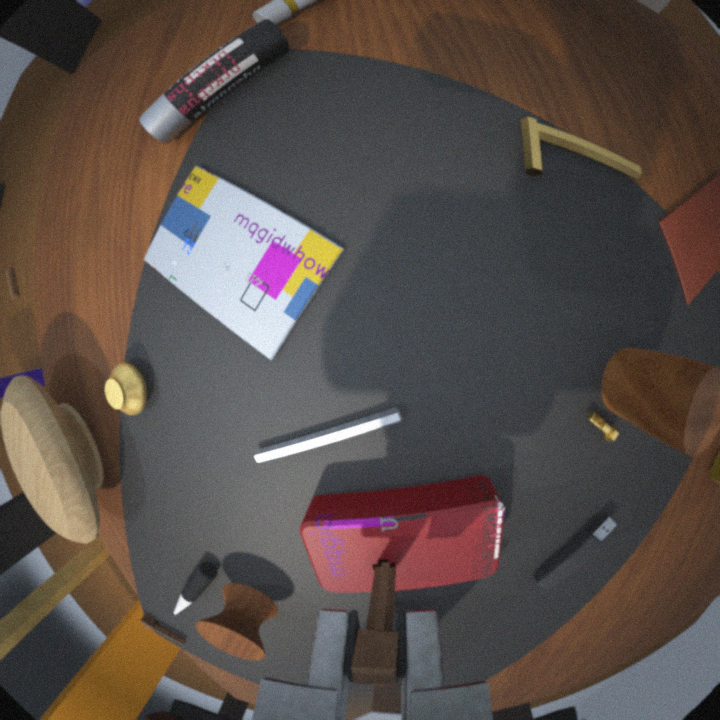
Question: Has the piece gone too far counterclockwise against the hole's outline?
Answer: No

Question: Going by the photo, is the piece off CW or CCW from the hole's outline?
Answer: It's off 8° CW.

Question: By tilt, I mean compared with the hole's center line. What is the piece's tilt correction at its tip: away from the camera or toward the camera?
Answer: The tip needs 5° toward the camera.

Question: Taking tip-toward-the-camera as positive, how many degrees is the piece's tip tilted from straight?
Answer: -5 degrees

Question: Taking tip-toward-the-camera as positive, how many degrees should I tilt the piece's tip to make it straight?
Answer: 5 degrees

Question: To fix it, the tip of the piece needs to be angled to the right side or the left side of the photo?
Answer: It needs to be angled to the left side.

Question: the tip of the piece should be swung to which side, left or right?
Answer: left
